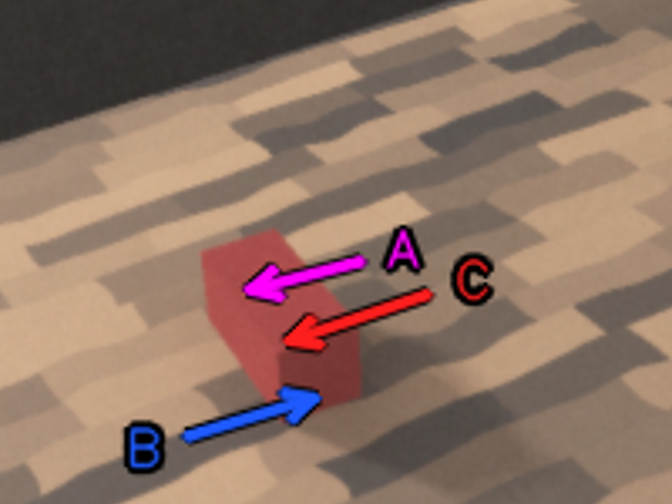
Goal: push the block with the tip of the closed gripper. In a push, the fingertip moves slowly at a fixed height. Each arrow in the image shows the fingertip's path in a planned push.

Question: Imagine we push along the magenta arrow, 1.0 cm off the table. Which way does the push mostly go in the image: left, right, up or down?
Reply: left

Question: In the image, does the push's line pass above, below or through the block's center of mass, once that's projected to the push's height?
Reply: Above it

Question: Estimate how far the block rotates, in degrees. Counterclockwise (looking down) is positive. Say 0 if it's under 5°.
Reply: 39
